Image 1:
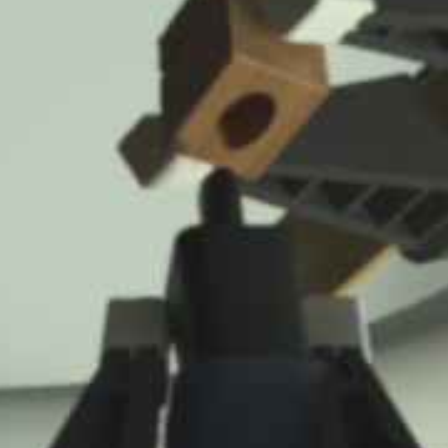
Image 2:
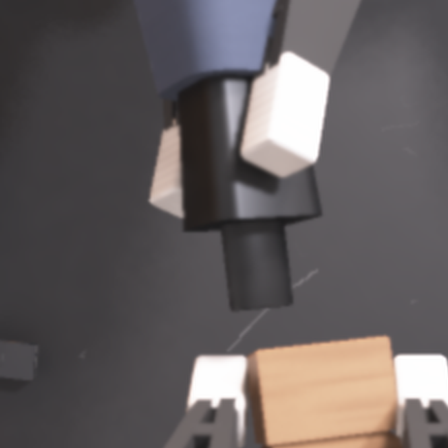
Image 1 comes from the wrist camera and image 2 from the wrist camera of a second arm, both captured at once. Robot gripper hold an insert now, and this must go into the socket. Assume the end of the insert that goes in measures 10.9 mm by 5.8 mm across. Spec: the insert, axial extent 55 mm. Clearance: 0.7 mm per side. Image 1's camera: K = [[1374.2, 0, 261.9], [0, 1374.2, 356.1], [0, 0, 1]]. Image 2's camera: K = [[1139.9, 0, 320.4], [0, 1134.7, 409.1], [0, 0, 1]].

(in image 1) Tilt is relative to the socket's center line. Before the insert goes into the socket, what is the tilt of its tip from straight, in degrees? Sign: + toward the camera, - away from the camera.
+2°

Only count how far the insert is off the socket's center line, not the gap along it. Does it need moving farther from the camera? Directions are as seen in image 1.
No.

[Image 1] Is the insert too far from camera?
Yes

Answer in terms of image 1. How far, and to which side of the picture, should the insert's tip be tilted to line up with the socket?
3° to the right

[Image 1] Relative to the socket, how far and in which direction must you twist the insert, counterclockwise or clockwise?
Twist it 21° clockwise.

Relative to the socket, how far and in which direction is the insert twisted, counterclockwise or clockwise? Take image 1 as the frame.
It's twisted 21° counterclockwise.

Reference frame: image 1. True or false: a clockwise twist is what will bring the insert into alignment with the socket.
True

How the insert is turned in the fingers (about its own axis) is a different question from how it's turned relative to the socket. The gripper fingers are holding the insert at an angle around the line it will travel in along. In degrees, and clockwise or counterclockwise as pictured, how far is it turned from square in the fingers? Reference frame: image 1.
9 degrees, clockwise

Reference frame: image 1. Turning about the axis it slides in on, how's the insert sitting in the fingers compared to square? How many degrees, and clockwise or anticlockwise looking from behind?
9 degrees clockwise

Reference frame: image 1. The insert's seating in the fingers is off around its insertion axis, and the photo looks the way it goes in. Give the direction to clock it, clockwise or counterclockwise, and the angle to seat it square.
counterclockwise, 9°

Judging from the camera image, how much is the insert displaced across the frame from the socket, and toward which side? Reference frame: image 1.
4.4 mm toward the left
